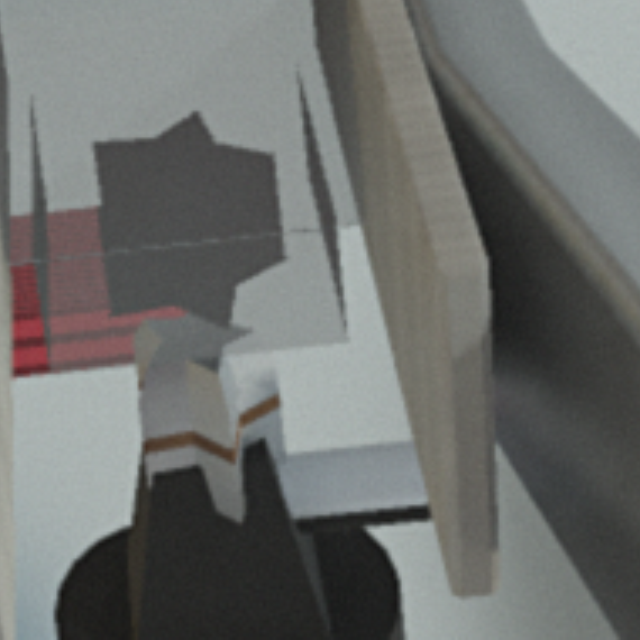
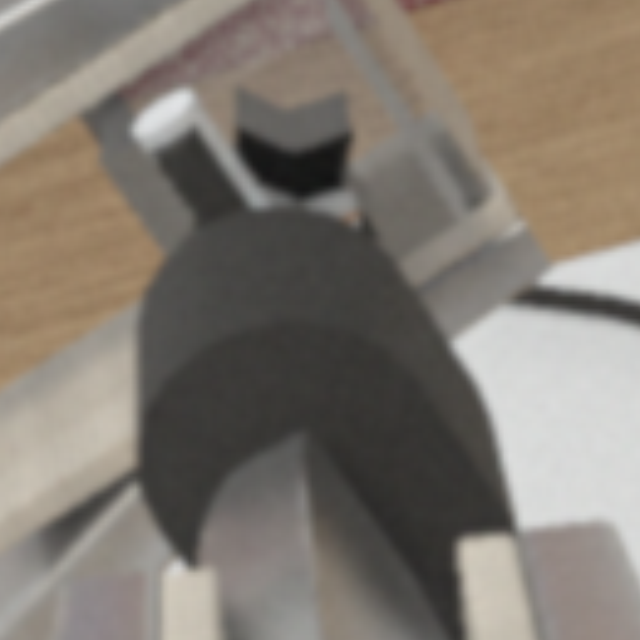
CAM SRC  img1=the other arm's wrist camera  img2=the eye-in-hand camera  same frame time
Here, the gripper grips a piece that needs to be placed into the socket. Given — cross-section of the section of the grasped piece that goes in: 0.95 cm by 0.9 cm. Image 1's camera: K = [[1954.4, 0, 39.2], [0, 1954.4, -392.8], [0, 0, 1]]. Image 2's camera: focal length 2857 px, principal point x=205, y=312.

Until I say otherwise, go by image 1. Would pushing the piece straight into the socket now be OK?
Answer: Yes. It's lined up and straight, so push it straight in.
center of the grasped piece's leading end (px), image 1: x=194, y=336
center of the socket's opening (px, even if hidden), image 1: x=187, y=269
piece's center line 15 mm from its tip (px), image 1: x=217, y=526
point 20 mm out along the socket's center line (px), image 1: x=219, y=527
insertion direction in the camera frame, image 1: [-0.13, -0.95, -0.30]
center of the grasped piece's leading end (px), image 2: x=298, y=236
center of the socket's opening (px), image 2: x=288, y=204
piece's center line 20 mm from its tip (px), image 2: x=316, y=383
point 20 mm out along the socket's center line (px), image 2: x=303, y=343
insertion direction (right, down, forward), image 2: [-0.02, -0.43, 0.90]
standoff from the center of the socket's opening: 5.4 mm
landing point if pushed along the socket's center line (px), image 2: x=294, y=202
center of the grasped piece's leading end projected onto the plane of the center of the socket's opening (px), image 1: x=185, y=265
